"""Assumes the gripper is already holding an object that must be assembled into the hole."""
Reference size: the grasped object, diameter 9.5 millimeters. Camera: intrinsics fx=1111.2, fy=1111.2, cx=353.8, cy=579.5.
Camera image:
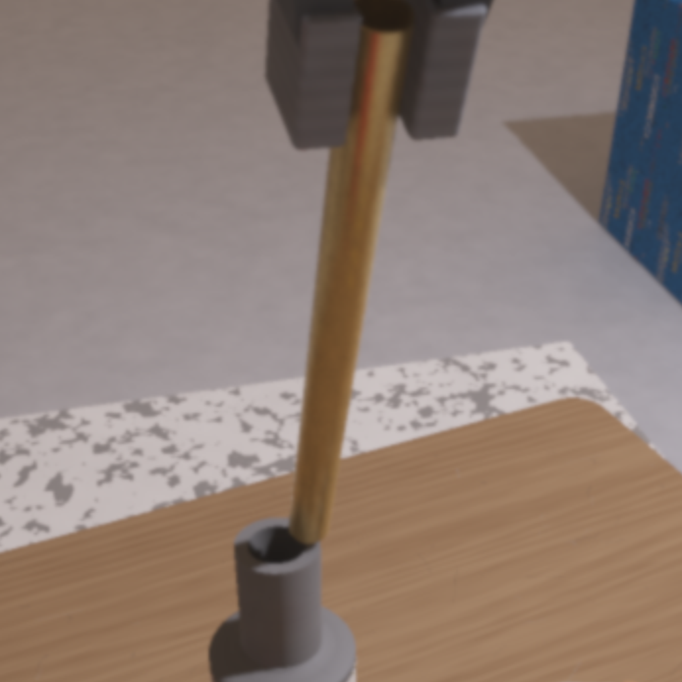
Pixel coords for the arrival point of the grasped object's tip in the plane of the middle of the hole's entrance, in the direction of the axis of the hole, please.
(309, 540)
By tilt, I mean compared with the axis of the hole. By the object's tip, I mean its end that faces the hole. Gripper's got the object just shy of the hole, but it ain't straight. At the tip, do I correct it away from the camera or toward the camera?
Toward
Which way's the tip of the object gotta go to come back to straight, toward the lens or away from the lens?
Toward
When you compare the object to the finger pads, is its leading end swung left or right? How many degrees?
Right, 1°
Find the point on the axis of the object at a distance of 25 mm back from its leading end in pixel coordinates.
(317, 463)
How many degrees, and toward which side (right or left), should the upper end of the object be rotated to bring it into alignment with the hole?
5° to the left
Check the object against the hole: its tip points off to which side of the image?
Left
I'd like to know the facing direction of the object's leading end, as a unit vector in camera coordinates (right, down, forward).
[-0.11, 0.50, 0.86]
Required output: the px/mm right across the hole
4.3
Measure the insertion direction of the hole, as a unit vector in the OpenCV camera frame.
[-0.01, 0.75, 0.67]
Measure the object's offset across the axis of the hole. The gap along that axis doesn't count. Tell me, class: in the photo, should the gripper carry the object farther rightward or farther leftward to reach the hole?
It should carry it farther leftward.
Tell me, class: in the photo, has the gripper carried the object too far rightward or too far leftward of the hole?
It has carried it too far rightward.
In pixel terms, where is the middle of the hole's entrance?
(277, 544)
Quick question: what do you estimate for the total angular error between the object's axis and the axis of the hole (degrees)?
19°
